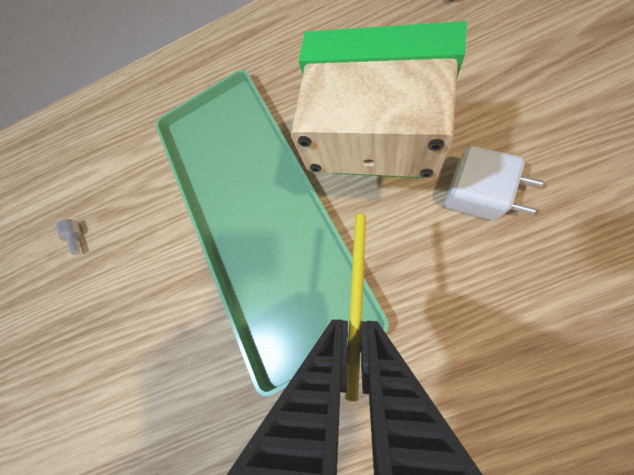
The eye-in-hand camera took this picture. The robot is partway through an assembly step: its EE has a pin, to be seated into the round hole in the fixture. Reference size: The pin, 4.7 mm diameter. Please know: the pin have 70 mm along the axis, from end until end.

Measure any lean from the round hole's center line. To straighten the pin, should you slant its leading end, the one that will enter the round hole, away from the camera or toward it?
toward
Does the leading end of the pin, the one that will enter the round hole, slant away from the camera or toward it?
away
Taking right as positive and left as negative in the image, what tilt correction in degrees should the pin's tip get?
4°
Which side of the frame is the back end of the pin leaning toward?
Right
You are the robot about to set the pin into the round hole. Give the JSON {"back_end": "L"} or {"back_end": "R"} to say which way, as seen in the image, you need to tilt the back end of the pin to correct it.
{"back_end": "L"}
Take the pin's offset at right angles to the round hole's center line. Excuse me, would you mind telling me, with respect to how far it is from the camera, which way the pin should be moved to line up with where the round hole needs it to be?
Farther from the camera
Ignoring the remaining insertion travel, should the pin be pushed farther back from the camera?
Yes.
